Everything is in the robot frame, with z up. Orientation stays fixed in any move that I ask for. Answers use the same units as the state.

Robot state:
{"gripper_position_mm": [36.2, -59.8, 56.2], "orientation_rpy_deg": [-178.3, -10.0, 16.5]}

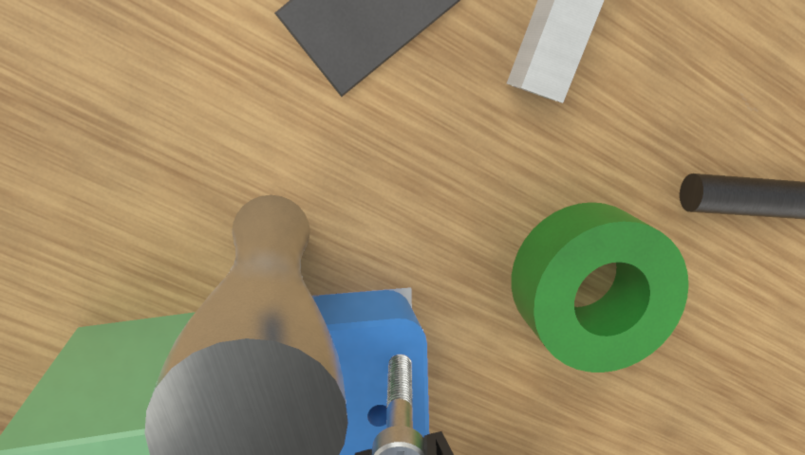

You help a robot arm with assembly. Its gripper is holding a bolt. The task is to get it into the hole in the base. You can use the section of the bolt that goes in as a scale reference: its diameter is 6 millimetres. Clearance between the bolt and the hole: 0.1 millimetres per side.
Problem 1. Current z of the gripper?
56.2 mm
